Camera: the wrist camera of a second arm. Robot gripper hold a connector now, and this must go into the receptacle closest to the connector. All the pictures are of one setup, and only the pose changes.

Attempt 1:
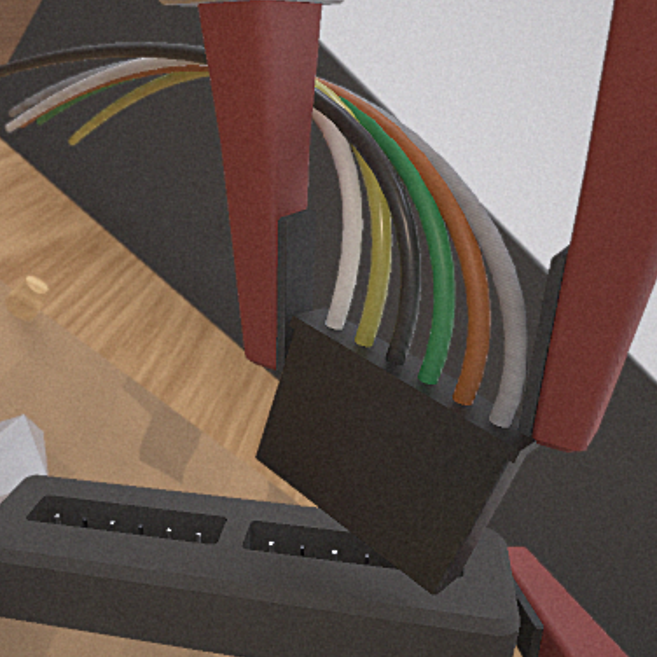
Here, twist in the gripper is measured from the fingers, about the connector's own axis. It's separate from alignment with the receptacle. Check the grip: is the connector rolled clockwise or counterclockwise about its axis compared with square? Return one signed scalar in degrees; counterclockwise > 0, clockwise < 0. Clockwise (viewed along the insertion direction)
-6

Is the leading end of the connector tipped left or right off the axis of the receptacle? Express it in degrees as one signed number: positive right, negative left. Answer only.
-15

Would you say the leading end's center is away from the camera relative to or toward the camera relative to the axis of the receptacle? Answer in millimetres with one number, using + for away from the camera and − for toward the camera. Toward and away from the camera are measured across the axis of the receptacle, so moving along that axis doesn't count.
-5.9

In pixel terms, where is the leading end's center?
(350, 513)

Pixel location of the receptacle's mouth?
(351, 547)

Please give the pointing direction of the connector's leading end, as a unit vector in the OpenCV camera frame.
[-0.23, 0.83, 0.50]

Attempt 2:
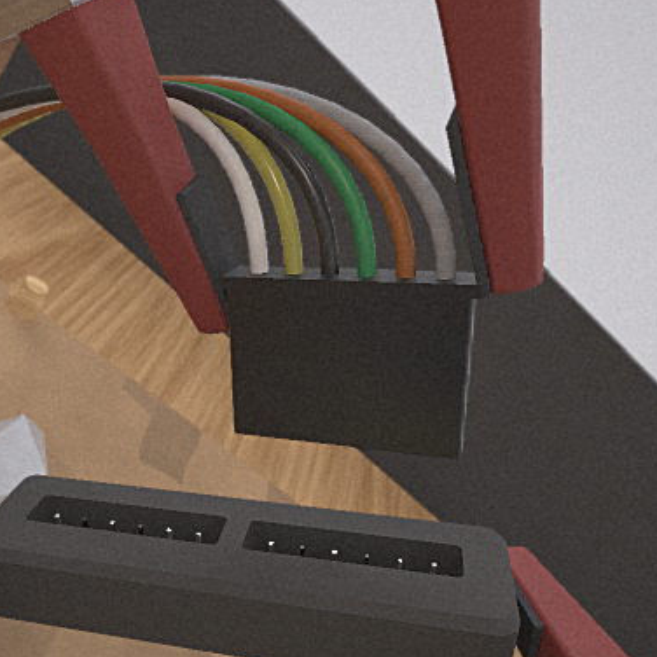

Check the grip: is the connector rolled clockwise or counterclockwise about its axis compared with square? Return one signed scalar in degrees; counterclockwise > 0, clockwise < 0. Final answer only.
6

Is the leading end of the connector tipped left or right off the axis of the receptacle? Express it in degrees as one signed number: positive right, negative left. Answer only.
2

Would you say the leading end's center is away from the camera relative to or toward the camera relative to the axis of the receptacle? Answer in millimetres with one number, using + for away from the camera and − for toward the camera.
2.8

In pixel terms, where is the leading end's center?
(345, 436)

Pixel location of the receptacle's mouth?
(351, 547)

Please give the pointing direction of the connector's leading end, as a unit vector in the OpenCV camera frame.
[0.04, 0.93, 0.38]

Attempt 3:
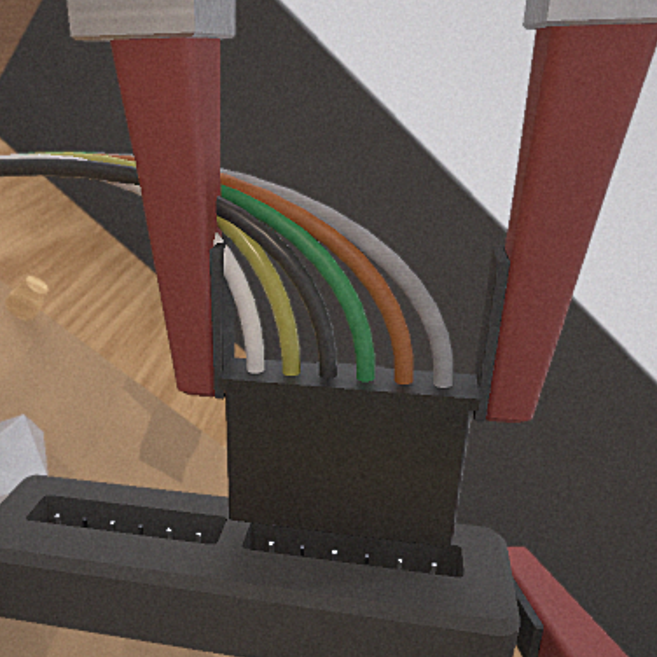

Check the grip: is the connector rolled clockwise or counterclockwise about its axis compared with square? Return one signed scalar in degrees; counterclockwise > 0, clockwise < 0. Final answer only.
0

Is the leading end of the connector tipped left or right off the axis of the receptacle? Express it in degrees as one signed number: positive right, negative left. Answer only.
0

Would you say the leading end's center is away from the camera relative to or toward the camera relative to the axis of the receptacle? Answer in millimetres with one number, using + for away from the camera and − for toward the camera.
-1.0

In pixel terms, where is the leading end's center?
(338, 520)

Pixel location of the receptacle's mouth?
(351, 547)

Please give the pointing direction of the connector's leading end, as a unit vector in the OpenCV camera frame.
[0.02, 0.89, 0.45]

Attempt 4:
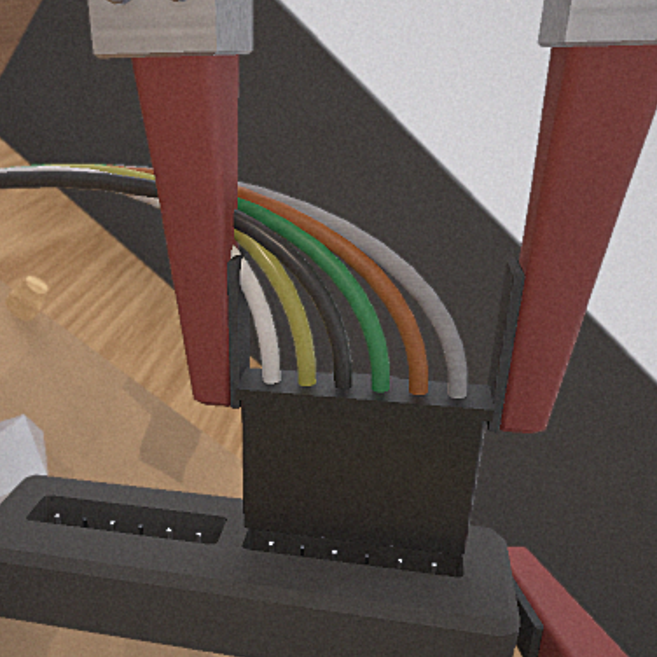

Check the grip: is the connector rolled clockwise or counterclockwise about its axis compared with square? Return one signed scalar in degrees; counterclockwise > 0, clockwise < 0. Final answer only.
0

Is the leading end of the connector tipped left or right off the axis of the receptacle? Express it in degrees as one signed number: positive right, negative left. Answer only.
0

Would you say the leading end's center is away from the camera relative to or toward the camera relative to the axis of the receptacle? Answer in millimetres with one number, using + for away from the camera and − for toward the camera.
0.0

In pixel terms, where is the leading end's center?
(352, 528)

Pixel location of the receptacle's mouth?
(351, 547)

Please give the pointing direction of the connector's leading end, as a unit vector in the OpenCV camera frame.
[0.02, 0.89, 0.45]

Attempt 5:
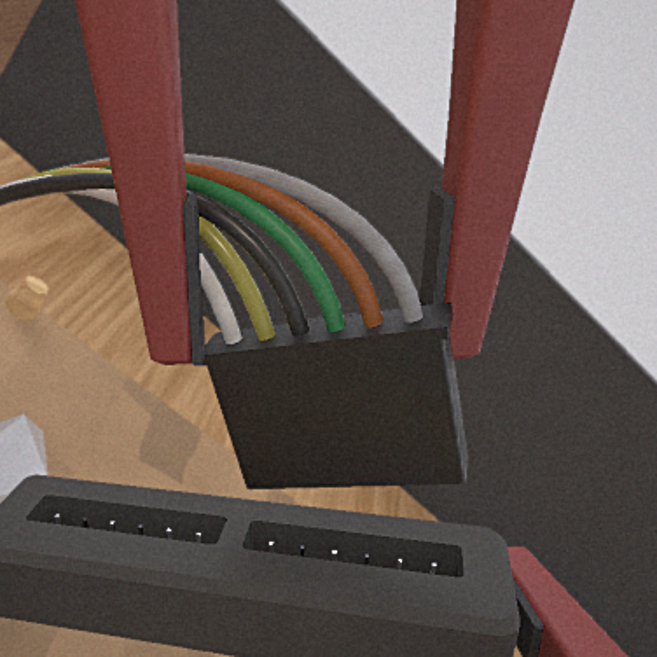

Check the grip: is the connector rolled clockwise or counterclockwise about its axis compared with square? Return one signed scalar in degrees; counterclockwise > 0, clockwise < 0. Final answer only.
-18

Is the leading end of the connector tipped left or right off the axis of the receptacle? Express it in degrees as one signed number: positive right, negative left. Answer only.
14

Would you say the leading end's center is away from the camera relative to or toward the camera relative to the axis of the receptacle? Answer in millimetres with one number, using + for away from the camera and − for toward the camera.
2.3

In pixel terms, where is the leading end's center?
(352, 473)

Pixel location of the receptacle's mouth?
(351, 547)

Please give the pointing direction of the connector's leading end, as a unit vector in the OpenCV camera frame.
[0.27, 0.85, 0.44]

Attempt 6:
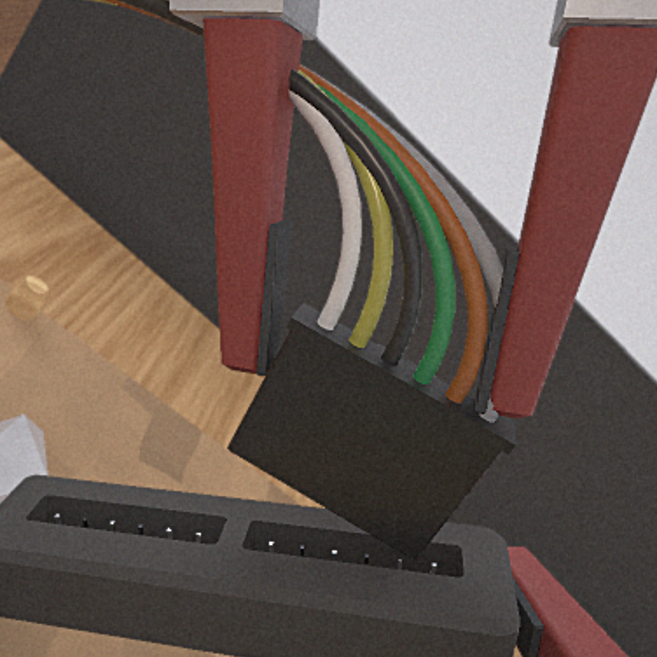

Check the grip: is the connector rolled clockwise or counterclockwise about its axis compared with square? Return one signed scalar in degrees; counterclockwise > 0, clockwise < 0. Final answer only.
1

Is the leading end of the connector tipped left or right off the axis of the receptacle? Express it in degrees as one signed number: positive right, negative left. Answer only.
-26

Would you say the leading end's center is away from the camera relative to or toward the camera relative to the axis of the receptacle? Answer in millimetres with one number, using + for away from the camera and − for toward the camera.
3.0

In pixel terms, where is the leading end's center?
(323, 493)

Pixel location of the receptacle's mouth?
(351, 547)

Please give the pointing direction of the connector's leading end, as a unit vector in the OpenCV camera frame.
[-0.40, 0.77, 0.49]

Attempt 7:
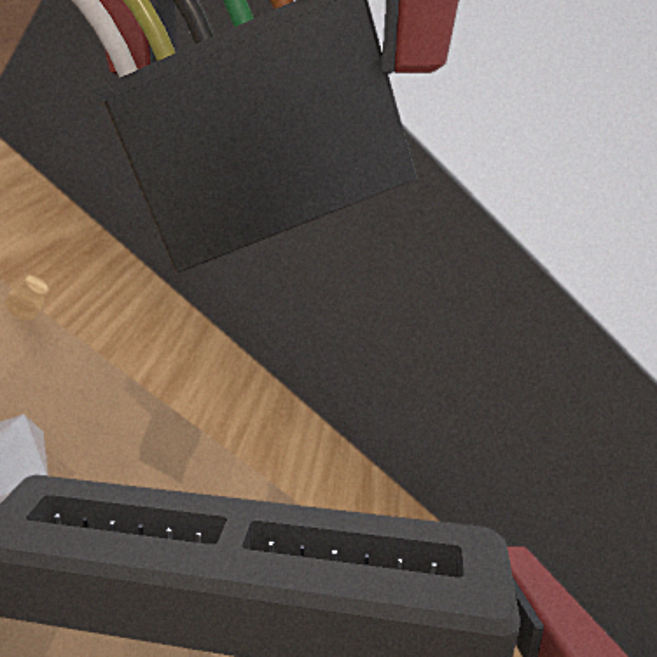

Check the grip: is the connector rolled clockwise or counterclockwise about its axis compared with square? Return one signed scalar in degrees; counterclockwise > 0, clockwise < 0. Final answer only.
14

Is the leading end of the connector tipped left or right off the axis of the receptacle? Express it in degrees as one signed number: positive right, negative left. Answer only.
20

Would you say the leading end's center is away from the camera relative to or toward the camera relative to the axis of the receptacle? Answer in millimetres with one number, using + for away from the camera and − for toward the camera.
5.8

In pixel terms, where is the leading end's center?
(291, 224)

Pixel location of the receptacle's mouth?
(351, 547)

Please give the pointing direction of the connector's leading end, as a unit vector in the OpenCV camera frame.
[0.36, 0.86, 0.35]

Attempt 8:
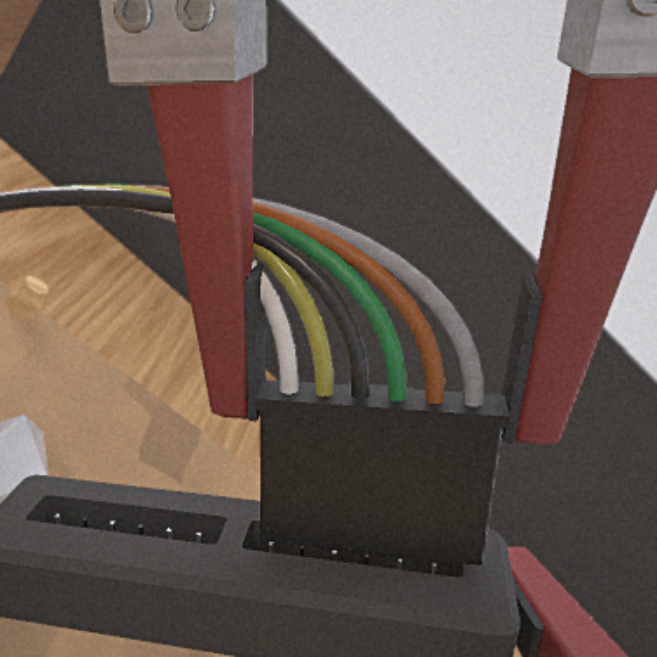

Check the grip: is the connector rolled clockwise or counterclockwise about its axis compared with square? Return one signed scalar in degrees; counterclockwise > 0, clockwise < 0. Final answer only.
0

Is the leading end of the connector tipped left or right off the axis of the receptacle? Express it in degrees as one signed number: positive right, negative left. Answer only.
1

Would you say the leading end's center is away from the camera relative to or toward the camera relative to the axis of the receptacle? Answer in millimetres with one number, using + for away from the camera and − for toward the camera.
0.0

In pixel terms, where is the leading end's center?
(368, 540)

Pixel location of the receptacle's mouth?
(351, 547)

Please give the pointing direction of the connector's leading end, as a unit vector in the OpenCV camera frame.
[0.02, 0.92, 0.40]
